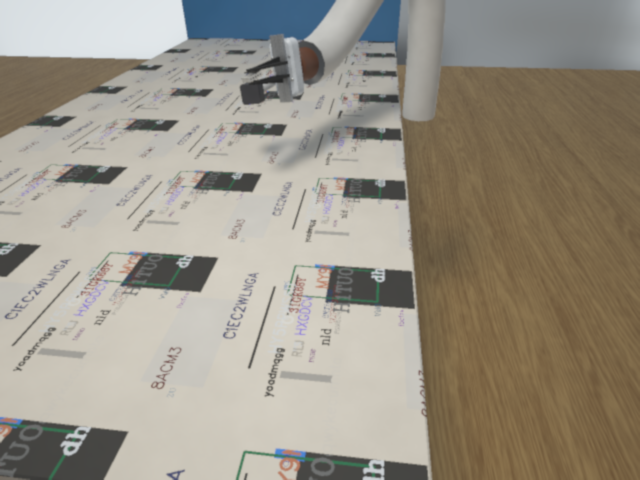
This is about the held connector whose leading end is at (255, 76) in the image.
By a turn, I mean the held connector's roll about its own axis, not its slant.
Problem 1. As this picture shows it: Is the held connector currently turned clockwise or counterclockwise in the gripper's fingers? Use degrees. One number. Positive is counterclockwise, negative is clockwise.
15

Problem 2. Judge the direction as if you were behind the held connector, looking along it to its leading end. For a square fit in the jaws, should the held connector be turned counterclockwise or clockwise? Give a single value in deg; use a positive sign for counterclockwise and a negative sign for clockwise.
15

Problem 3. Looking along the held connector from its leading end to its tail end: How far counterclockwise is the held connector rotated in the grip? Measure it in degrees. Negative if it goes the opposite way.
15
